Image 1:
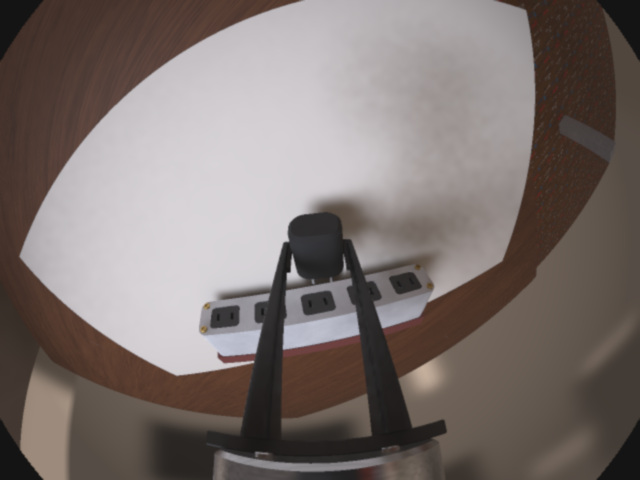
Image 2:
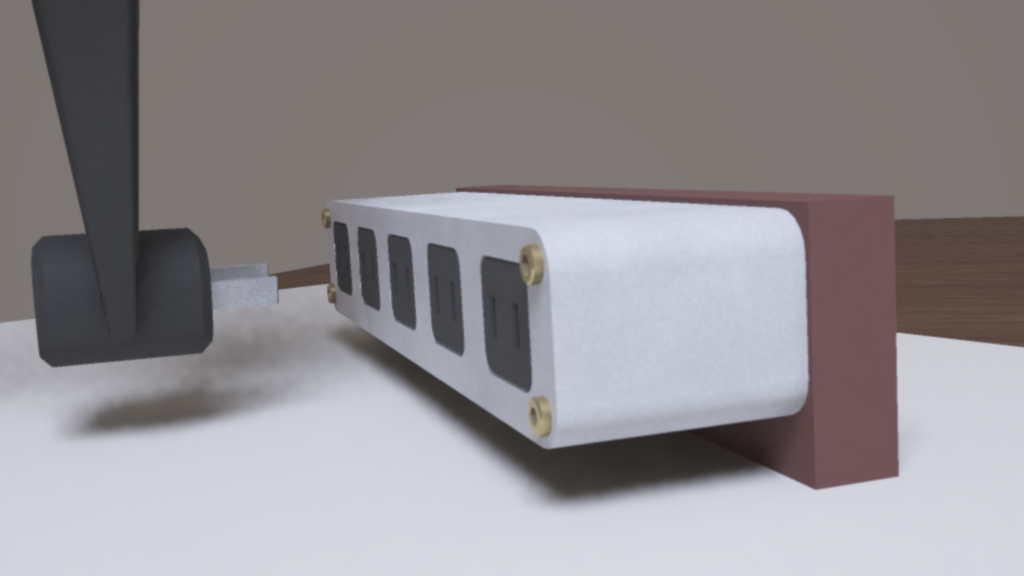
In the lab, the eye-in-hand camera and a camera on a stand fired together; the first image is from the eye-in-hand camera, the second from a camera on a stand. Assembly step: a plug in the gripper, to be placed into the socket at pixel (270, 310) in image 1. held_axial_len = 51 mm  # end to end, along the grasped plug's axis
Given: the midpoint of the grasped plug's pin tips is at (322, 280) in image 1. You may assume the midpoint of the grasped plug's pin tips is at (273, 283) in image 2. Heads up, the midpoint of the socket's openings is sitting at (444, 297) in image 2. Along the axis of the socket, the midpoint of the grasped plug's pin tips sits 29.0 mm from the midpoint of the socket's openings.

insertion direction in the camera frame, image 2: [0.95, -0.09, 0.30]
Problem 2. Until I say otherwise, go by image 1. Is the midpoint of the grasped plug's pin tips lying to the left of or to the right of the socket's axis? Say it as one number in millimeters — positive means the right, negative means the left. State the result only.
44
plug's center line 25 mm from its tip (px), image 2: (160, 291)
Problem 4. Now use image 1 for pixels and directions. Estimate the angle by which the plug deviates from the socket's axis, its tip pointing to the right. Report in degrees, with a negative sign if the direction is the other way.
2.8
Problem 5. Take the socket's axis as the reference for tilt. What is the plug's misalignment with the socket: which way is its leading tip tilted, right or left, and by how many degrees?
Right, 2.8 degrees
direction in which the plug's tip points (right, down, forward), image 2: [0.93, -0.08, 0.35]
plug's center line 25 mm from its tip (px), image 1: (318, 255)
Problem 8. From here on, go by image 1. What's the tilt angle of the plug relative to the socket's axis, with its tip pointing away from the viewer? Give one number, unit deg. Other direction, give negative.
0.7
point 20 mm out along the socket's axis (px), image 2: (346, 307)
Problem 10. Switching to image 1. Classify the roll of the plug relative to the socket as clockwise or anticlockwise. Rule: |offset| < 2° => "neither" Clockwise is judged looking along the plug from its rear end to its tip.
clockwise
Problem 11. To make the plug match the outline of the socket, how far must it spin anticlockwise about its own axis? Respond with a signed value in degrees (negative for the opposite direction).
9.2
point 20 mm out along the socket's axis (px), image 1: (264, 296)
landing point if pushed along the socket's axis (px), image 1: (323, 302)
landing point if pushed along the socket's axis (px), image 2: (396, 272)
